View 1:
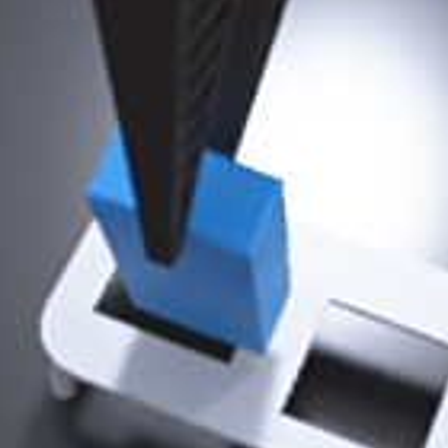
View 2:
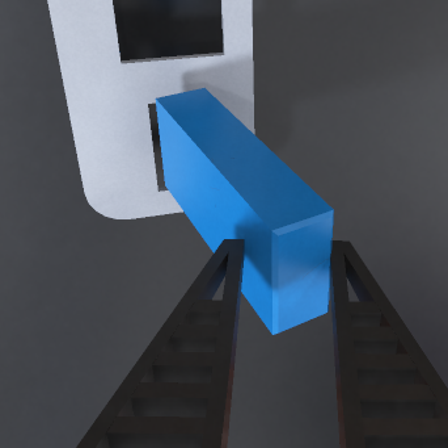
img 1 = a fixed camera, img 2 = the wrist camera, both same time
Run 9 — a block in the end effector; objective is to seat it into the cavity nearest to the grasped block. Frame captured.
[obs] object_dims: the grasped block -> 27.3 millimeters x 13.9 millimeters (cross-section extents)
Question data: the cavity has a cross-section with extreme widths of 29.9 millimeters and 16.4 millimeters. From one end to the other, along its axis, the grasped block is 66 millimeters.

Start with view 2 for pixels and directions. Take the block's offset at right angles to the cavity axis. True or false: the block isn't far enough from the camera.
True
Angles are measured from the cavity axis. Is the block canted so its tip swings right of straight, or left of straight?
Left
